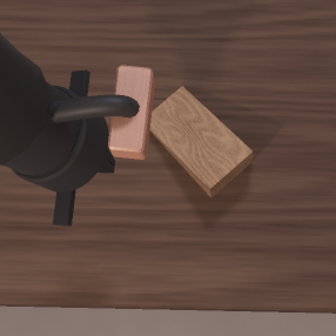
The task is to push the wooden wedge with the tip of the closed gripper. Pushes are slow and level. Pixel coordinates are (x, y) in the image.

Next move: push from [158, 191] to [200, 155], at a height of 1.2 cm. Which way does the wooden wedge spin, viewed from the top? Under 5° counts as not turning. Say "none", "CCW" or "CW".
none
